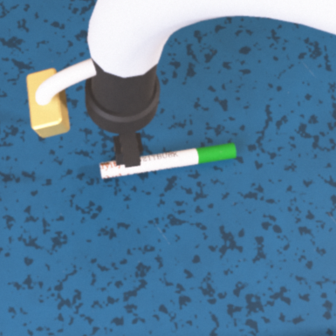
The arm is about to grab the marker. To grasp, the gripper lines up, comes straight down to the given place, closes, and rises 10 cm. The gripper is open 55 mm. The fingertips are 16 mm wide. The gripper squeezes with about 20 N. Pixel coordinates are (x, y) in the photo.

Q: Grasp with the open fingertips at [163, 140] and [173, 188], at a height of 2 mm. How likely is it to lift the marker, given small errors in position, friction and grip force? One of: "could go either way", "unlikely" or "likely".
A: likely
